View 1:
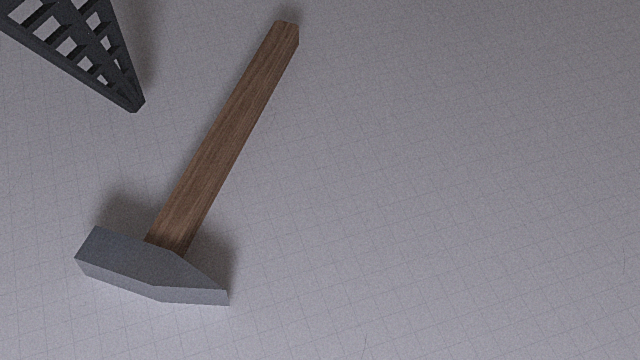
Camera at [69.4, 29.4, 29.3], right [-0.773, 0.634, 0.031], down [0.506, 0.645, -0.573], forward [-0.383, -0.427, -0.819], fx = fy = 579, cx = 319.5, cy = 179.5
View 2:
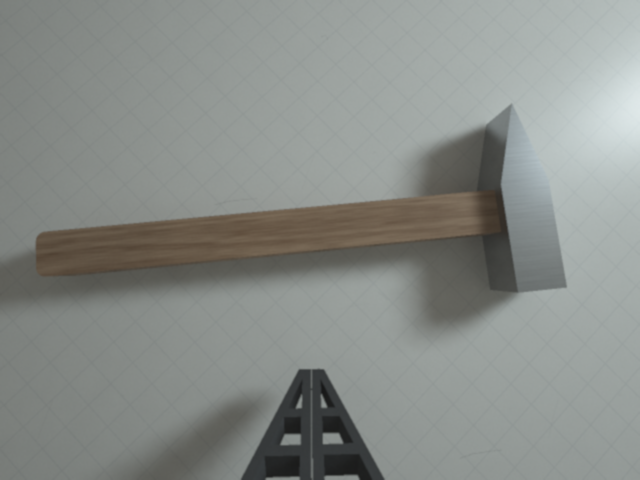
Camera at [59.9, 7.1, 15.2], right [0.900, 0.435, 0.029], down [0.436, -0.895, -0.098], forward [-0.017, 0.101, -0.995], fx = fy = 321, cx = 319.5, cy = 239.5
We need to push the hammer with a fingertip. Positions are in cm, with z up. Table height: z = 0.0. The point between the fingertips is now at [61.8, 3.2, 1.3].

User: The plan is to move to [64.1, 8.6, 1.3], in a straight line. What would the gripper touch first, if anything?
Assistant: Nothing

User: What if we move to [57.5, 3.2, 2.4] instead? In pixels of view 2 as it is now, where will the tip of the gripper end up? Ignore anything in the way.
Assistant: [210, 334]
